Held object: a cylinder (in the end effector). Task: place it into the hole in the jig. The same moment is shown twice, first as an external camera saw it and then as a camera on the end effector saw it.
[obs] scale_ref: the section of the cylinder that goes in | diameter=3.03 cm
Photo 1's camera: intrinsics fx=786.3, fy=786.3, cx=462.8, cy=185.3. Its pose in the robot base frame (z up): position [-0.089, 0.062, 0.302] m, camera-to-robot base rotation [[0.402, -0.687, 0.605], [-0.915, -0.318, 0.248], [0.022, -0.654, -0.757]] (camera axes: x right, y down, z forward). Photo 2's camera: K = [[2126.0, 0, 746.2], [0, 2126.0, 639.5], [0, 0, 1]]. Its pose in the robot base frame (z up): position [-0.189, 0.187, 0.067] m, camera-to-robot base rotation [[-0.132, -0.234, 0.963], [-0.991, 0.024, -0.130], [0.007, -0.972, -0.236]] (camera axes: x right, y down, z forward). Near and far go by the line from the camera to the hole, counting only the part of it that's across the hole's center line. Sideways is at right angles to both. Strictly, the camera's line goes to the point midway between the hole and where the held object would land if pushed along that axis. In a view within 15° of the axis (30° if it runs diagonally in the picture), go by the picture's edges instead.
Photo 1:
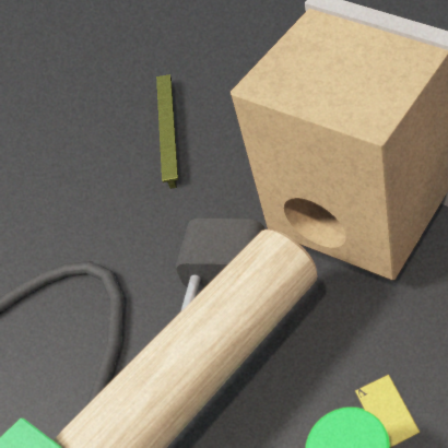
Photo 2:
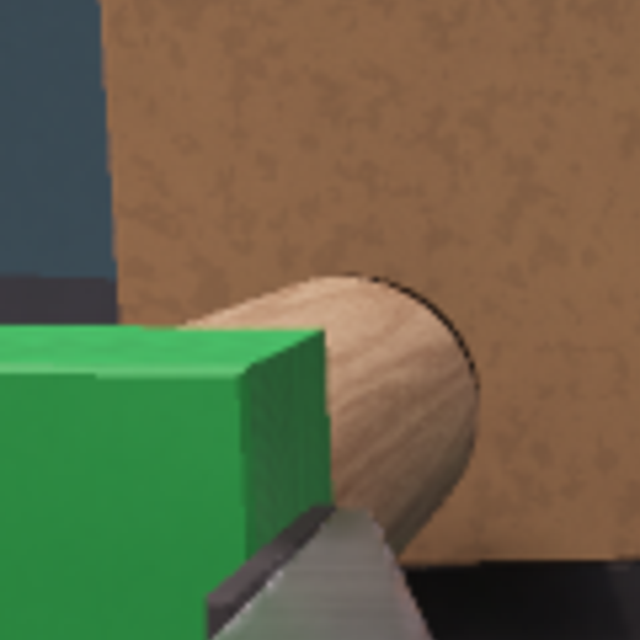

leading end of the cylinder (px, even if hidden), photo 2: (349, 408)
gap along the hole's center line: 18.8 mm
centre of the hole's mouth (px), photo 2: (355, 399)
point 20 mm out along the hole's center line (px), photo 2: (348, 421)
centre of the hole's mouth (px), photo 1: (314, 223)
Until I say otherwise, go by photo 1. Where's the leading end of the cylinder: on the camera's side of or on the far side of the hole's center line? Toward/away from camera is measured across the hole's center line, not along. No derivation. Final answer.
camera's side
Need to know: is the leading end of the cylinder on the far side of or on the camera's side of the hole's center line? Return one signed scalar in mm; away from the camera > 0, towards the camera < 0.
-1.3
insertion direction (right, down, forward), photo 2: [-0.13, -0.23, 0.96]
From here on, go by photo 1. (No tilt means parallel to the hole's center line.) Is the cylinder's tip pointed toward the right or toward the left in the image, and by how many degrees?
Toward the right, 7°
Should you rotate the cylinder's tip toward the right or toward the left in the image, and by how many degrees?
Toward the left, 7°
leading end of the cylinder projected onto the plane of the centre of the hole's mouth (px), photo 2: (357, 389)
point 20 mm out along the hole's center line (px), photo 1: (289, 257)
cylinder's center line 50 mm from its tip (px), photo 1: (205, 344)
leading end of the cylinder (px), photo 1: (291, 253)
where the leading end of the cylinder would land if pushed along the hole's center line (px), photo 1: (314, 221)
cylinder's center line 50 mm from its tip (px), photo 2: (246, 480)
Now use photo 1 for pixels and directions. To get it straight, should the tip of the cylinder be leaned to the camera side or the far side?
Lean it 4° to the far side.
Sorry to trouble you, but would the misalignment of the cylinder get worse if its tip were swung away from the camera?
No
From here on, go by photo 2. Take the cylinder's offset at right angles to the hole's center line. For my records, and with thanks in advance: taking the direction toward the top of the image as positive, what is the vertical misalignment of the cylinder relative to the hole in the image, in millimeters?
+1.3 mm
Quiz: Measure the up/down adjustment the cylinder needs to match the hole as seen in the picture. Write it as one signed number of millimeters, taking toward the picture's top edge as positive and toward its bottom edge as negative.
-1.3 mm
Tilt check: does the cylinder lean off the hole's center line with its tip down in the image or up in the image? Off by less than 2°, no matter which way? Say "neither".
neither
